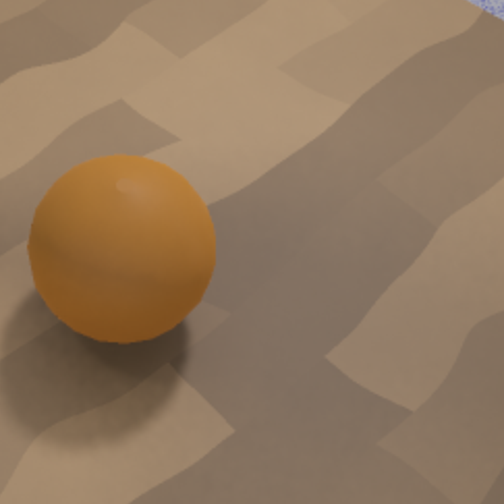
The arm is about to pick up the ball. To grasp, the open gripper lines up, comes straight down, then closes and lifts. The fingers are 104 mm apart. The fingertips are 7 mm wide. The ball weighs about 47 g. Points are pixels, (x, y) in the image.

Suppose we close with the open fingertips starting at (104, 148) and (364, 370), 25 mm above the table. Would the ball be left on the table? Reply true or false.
true
